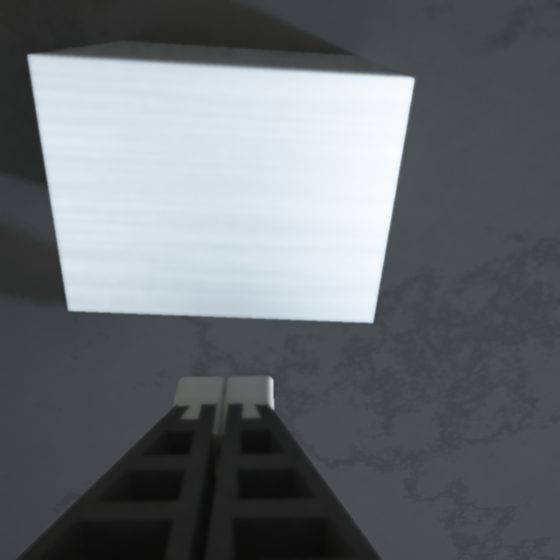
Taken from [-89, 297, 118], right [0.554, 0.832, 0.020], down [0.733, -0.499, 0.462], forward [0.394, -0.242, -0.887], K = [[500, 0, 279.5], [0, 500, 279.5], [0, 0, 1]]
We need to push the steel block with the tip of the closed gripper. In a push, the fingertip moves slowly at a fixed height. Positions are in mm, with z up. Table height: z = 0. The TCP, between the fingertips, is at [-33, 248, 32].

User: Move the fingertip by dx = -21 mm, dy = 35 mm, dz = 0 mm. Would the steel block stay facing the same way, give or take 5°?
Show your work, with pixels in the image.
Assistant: The push goes from [227, 398] to [311, 243].
In the image, it goes mostly up.
The center of mass is at [233, 165]. Projected to the push's height, it's at [230, 178].
The push's line passes right of the center of mass.
Pushing up, right of the center of mass, turns it counterclockwise.
Answer: No

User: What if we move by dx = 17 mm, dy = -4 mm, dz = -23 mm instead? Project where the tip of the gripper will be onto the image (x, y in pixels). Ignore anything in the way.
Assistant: [256, 389]

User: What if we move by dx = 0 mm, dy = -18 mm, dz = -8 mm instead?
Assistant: [169, 409]
